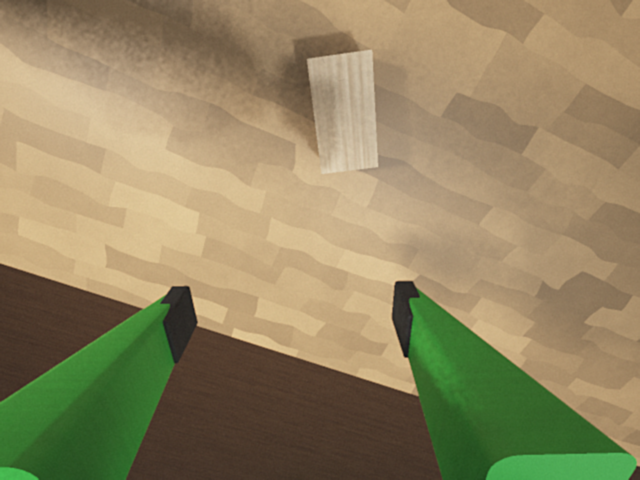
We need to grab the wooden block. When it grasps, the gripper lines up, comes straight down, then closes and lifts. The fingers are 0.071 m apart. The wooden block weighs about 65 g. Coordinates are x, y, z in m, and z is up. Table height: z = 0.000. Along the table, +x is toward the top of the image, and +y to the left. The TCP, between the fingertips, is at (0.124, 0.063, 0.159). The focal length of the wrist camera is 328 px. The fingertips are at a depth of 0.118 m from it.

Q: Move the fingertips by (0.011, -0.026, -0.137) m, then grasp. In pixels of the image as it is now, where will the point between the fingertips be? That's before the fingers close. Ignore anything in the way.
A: (340, 175)

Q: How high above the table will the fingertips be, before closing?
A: 0.022 m

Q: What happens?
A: It slips out as the fingers close.

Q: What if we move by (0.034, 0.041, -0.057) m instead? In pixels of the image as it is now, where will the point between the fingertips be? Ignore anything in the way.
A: (210, 169)

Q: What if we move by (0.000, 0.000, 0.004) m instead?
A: (292, 309)

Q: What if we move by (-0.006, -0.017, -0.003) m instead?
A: (338, 310)
